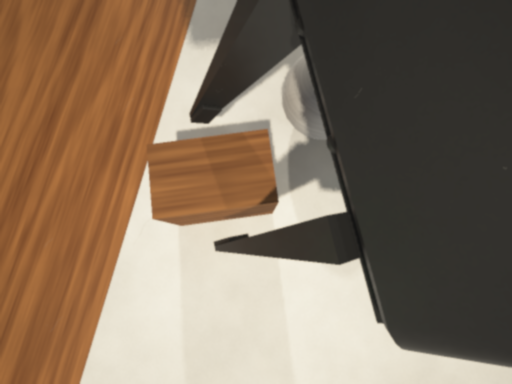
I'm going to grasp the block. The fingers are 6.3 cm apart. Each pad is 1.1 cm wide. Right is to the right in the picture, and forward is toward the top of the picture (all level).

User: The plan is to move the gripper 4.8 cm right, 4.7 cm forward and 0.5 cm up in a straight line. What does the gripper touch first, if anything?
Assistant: The block
